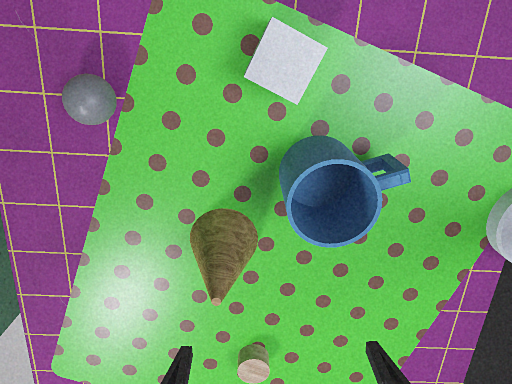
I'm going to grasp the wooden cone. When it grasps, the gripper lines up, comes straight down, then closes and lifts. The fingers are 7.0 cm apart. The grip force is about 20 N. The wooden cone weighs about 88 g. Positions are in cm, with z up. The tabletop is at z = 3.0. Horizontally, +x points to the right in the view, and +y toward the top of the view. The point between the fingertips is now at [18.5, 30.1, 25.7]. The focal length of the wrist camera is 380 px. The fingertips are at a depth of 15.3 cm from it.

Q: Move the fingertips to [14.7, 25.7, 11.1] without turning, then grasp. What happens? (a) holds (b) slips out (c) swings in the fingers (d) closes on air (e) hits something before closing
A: d
